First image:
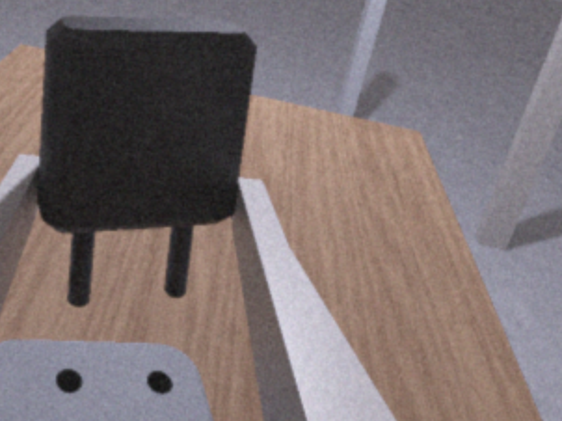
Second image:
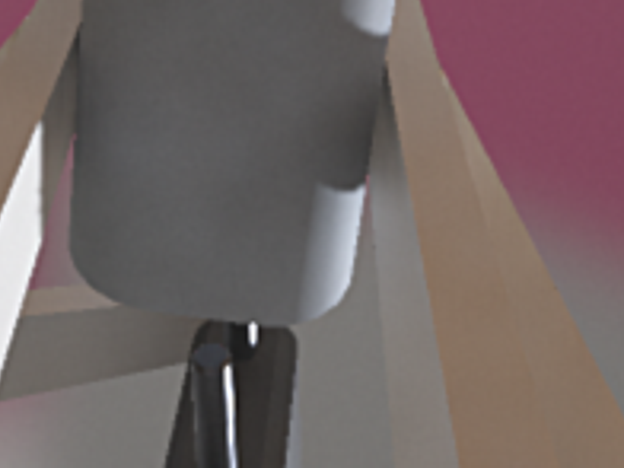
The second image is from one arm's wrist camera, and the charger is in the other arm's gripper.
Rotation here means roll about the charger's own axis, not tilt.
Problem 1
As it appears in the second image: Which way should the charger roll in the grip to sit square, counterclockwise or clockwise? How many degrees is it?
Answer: Counterclockwise, 18 degrees

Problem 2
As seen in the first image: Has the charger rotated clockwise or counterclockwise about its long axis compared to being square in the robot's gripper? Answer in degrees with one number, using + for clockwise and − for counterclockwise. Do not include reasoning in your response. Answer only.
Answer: -18

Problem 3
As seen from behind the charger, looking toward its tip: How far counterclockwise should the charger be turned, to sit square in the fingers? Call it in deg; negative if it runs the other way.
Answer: -18

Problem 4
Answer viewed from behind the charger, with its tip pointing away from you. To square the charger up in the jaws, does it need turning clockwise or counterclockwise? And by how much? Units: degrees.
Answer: Clockwise, 18 degrees
